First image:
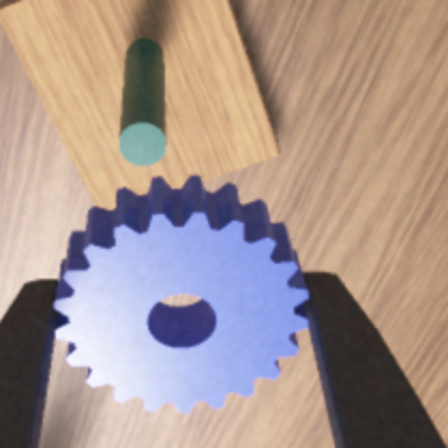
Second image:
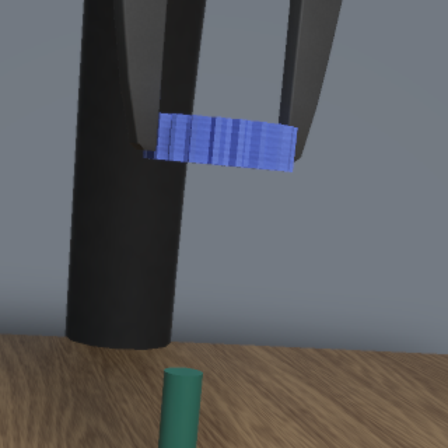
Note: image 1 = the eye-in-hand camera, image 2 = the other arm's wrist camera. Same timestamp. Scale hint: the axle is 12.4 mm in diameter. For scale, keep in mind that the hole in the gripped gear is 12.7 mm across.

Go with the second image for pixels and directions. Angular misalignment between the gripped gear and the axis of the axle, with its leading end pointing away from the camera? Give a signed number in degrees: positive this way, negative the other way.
-1
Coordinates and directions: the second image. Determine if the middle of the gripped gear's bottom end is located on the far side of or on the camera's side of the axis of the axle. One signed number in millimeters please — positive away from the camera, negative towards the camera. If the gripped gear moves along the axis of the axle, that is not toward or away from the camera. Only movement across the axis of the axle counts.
7.0
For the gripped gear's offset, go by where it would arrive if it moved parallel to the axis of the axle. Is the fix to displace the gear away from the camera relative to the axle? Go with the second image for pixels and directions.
No
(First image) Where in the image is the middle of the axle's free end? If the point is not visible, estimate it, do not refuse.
(142, 145)
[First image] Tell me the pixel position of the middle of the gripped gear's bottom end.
(179, 280)
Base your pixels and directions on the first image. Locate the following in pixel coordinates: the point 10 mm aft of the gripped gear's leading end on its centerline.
(181, 311)
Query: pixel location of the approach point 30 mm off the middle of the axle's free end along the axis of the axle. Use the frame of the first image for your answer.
(141, 205)
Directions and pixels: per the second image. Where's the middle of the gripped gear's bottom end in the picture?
(217, 165)
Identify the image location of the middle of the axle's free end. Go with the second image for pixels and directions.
(183, 371)
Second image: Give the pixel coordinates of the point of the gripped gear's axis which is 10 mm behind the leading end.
(221, 131)
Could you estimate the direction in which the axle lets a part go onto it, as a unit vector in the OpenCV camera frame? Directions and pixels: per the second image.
[-0.08, 0.96, 0.25]
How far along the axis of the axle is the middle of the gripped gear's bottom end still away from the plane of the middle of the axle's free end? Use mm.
63.9 mm
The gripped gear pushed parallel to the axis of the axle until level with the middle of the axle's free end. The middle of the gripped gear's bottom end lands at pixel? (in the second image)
(199, 368)
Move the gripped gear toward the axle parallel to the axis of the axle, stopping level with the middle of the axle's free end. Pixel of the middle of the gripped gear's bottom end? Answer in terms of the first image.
(173, 132)
